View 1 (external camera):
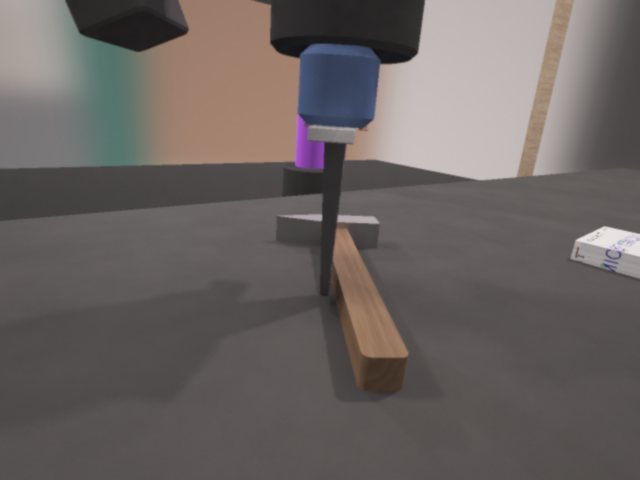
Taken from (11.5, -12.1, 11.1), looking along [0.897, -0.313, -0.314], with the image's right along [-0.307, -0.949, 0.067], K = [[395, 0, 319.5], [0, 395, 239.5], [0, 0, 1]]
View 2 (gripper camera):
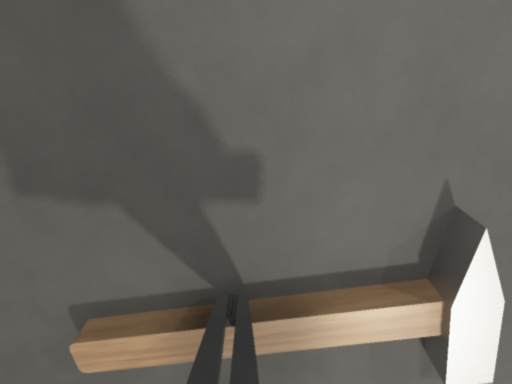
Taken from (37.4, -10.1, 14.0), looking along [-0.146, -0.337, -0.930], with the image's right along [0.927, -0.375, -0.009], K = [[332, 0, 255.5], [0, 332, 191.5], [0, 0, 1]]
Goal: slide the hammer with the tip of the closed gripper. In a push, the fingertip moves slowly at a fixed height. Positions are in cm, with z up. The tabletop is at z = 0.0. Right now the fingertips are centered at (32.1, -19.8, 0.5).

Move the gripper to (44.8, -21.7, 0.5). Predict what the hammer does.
It slides, and turns clockwise by about 35° (seen from above).

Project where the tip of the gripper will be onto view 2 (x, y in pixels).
(500, 245)

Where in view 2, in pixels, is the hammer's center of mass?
(434, 314)

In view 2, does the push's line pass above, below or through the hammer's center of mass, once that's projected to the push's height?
Above it

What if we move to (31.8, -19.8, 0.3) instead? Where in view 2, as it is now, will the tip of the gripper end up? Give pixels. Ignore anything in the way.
(228, 296)
